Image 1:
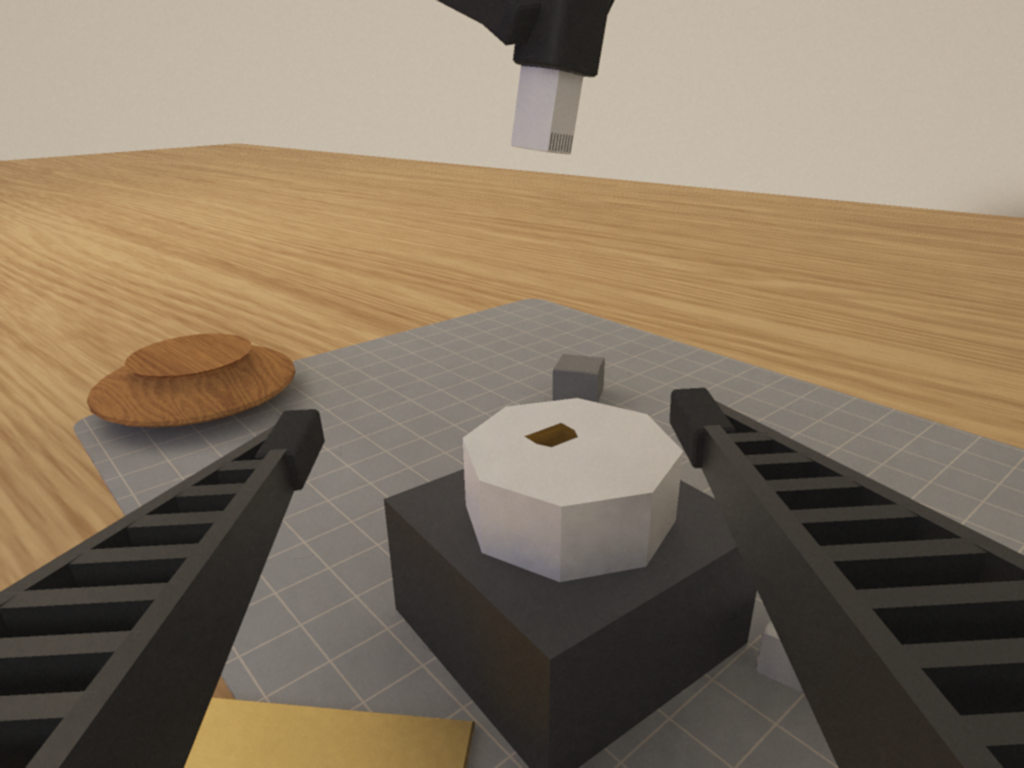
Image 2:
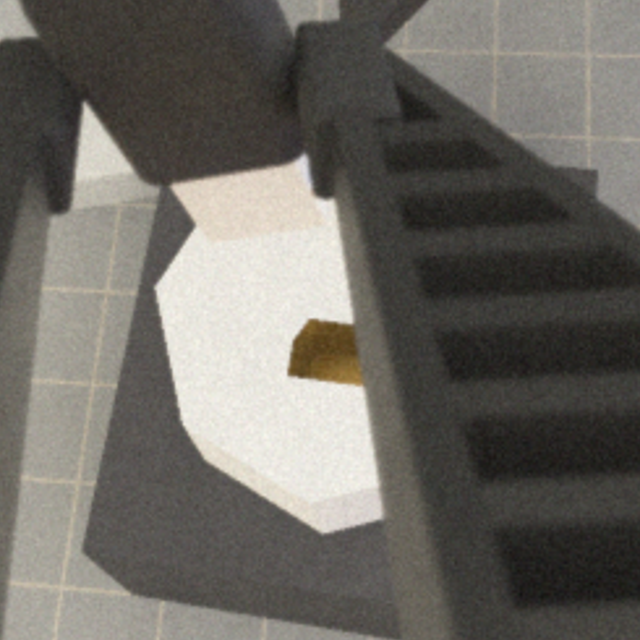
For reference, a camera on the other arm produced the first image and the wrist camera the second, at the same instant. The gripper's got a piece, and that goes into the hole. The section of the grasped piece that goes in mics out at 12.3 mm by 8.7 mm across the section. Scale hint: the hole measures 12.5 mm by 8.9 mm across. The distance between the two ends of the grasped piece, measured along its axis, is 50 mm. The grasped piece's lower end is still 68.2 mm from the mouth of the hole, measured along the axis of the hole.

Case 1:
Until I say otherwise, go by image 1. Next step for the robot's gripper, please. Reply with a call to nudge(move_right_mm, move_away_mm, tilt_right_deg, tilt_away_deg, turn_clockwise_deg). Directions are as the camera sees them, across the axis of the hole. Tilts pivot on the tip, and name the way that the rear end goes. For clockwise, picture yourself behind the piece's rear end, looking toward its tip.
nudge(3.2, -4.3, -8, -3, 13)
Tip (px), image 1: (543, 150)
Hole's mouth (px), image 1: (553, 435)
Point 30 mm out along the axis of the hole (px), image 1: (555, 323)
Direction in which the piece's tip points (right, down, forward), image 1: [-0.14, 0.92, 0.38]
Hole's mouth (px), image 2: (334, 351)
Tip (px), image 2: (267, 197)
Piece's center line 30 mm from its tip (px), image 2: (177, 40)
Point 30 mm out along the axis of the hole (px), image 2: (314, 278)
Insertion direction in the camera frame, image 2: [0.15, 0.49, 0.86]
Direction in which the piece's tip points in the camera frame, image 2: [0.28, 0.54, 0.79]
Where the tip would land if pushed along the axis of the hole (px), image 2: (327, 388)
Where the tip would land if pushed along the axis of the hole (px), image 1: (541, 427)
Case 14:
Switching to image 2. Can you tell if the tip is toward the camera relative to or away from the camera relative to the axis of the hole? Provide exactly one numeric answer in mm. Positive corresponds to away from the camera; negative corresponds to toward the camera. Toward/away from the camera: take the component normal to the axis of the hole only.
-5
